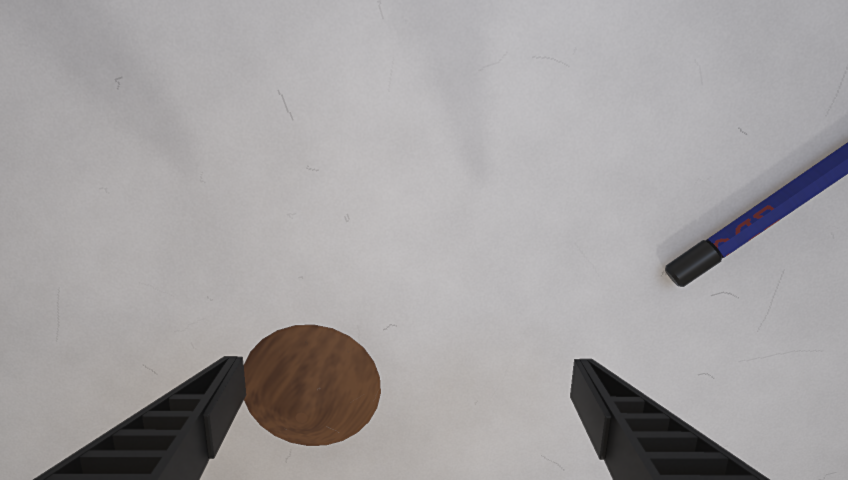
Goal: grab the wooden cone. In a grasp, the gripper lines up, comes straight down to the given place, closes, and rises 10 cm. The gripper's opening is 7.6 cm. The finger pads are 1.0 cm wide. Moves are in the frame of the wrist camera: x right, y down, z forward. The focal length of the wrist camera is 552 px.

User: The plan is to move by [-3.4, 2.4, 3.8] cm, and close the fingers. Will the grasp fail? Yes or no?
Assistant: Yes
